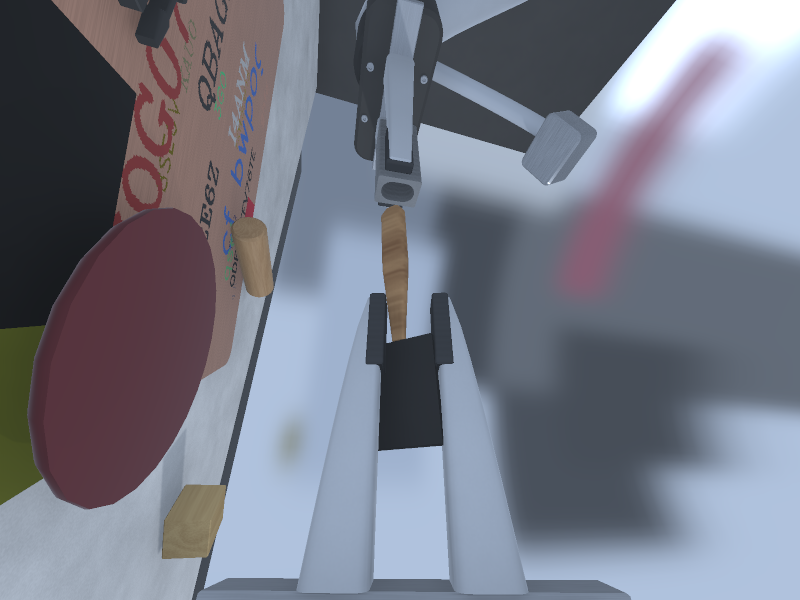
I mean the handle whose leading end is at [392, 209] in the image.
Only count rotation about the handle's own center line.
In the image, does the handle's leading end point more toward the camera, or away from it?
Away

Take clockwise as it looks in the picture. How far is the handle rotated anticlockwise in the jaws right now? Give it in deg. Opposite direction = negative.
27
